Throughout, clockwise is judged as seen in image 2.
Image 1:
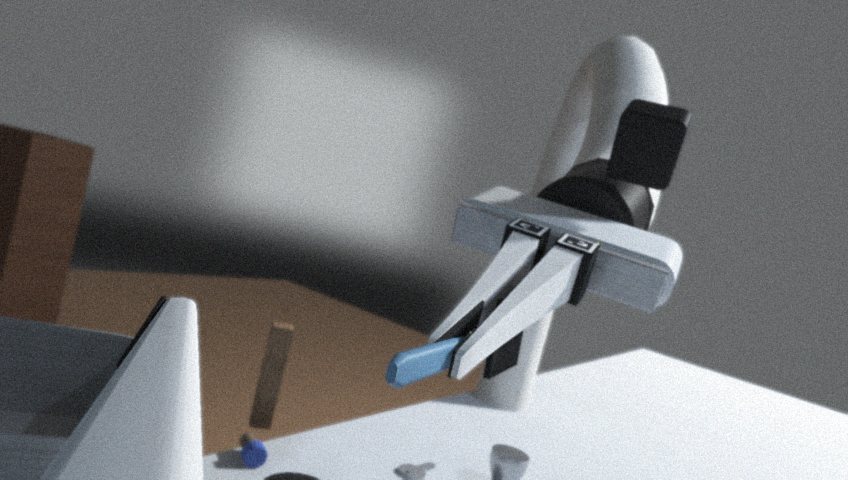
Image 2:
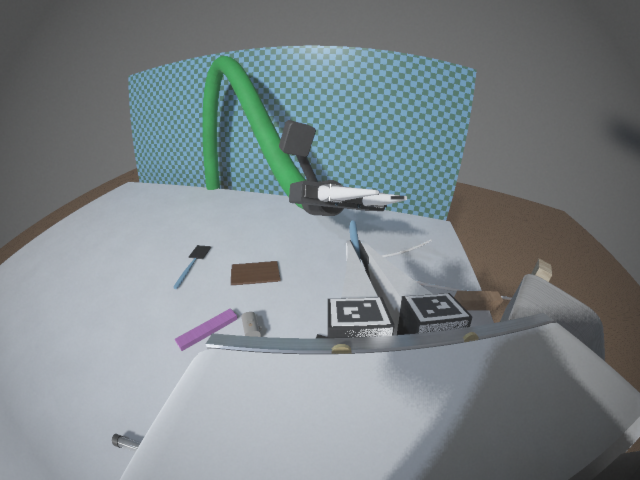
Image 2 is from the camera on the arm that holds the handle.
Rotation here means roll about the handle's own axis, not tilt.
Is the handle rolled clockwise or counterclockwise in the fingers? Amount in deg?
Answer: clockwise, 9°

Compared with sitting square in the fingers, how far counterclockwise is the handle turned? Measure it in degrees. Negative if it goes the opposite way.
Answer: -9
